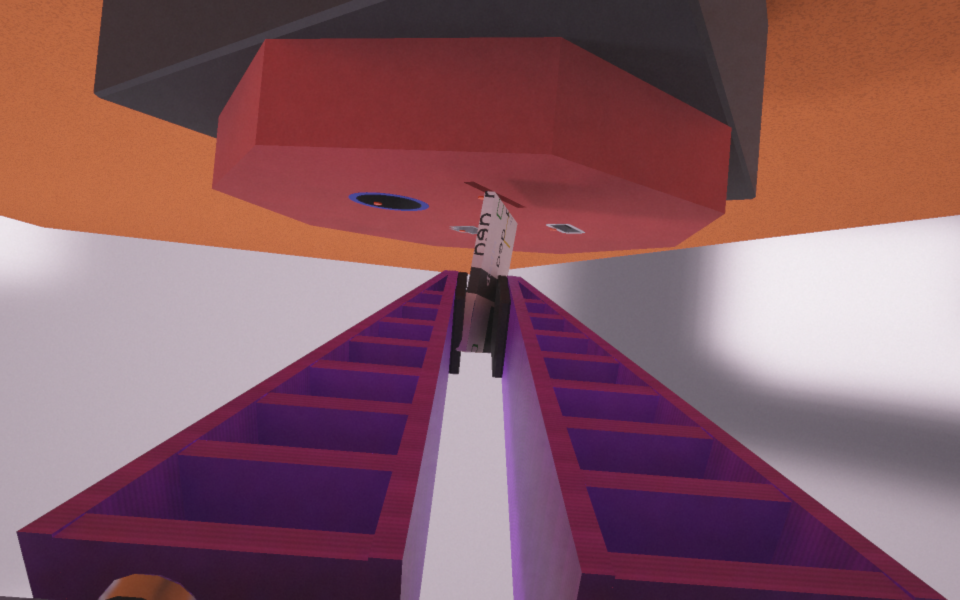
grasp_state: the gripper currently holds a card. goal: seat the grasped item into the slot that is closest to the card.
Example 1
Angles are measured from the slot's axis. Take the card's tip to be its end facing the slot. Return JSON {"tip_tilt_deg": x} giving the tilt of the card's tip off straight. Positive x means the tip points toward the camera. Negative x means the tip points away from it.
{"tip_tilt_deg": -3}
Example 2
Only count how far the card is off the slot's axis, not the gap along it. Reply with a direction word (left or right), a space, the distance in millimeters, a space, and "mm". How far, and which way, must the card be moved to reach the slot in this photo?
left 1 mm
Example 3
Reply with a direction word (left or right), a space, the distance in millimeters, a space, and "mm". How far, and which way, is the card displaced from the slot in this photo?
right 1 mm
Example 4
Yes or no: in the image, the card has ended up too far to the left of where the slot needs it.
No
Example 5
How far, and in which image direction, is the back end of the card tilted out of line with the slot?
5° to the left
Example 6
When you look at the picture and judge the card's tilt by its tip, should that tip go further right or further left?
The tip should go further left.
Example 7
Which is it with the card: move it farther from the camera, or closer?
Move it farther from the camera, 4 mm.
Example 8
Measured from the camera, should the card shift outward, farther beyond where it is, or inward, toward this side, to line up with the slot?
Outward
